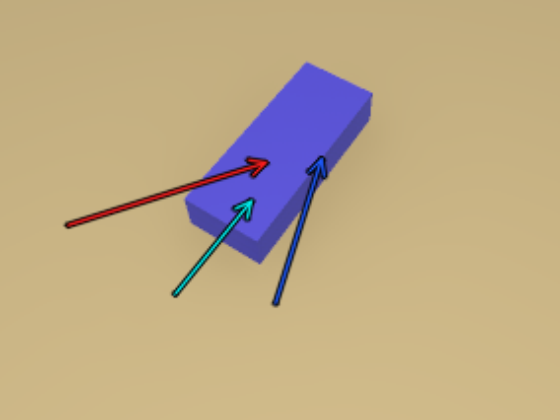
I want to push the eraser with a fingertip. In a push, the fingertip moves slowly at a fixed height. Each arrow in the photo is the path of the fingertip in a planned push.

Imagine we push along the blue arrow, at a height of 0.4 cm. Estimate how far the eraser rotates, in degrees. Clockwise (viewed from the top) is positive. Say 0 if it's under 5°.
0
